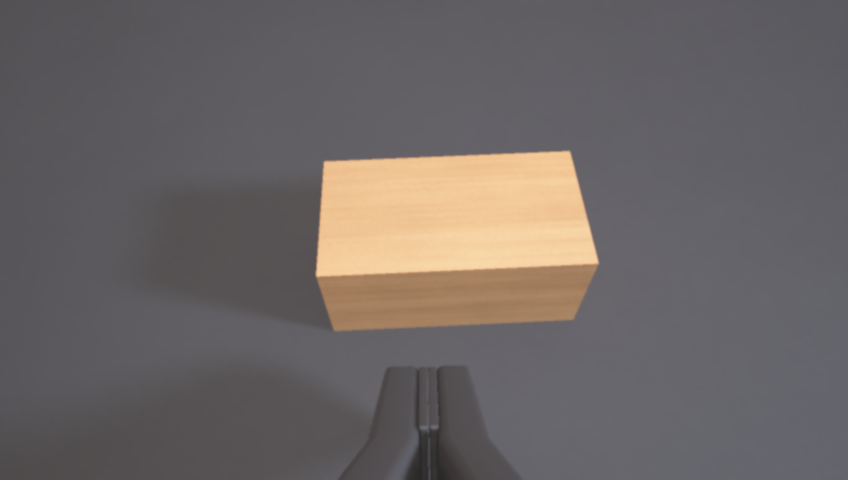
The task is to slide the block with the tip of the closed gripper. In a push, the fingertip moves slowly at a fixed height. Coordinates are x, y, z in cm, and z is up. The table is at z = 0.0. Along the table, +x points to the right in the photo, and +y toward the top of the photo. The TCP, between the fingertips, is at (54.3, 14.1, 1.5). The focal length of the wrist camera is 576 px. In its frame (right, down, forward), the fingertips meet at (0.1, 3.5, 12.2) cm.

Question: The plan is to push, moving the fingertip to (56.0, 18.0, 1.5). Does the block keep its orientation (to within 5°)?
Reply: No.

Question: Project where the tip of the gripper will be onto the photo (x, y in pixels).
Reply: (496, 252)

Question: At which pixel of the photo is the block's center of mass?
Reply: (450, 242)

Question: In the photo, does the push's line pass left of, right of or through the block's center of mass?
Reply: Right of it

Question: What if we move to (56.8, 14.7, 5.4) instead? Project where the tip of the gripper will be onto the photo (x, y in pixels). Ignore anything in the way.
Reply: (582, 293)
